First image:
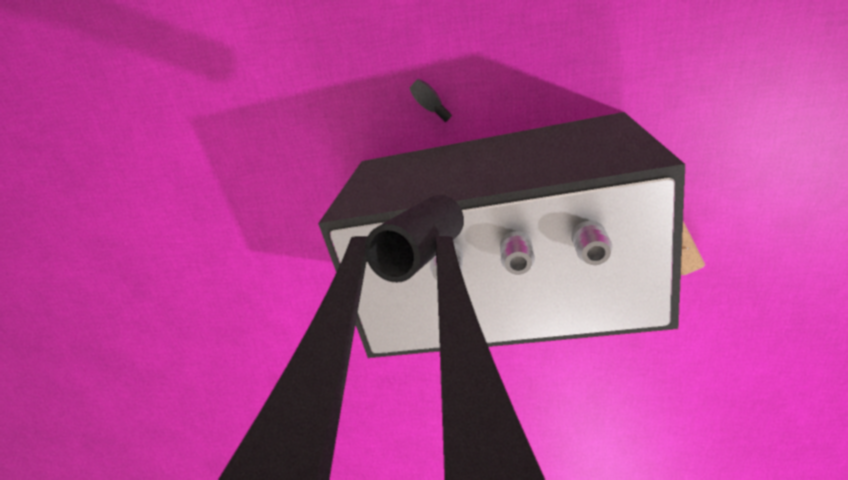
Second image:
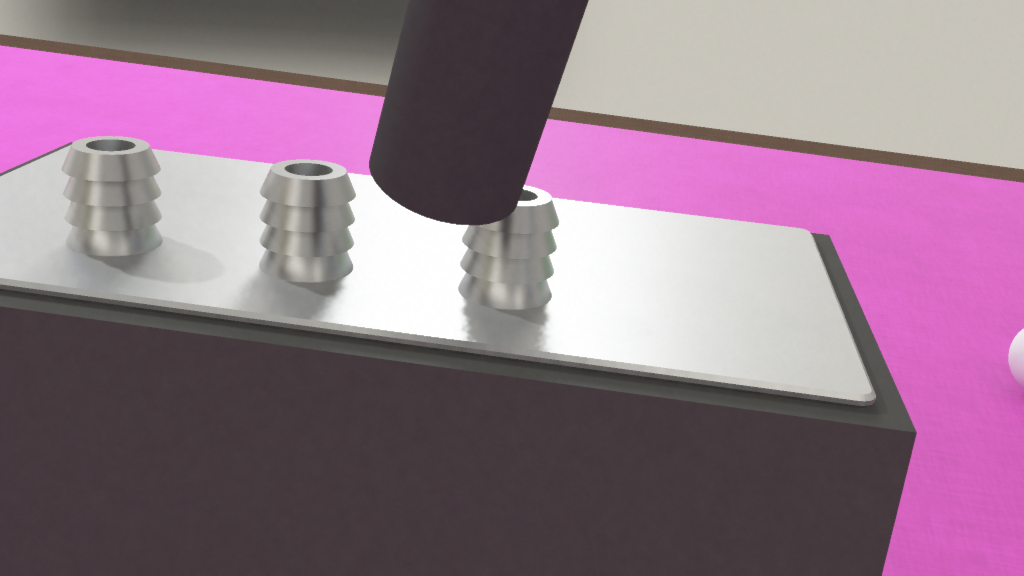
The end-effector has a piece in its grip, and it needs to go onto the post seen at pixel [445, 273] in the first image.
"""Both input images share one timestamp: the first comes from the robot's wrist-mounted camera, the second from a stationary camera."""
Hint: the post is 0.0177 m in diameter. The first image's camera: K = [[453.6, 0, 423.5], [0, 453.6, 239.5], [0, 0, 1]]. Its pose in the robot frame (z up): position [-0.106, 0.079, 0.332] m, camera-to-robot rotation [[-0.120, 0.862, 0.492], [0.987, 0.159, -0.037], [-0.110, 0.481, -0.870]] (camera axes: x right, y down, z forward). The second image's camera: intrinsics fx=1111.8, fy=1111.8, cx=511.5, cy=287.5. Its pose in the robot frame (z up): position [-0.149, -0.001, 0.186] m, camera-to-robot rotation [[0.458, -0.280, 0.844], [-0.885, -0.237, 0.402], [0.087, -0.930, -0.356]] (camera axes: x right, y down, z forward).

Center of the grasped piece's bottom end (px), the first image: (441, 218)
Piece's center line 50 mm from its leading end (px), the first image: (394, 251)
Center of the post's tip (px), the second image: (513, 194)
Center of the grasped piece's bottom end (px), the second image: (444, 180)
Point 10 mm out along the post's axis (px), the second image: (518, 140)
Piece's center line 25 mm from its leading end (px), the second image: (490, 26)
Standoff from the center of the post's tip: 11.6 mm
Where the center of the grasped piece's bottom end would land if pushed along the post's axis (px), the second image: (439, 255)
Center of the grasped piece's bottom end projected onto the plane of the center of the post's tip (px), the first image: (443, 208)
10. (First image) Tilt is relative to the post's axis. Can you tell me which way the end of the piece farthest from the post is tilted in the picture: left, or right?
Left
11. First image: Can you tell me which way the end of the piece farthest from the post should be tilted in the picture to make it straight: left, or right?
Right
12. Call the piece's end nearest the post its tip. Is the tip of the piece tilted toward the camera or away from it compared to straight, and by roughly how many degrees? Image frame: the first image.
Away from the camera, 9°
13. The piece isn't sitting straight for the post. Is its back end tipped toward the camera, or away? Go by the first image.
Toward
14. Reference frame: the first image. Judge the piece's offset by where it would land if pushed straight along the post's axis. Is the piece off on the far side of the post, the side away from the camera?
No
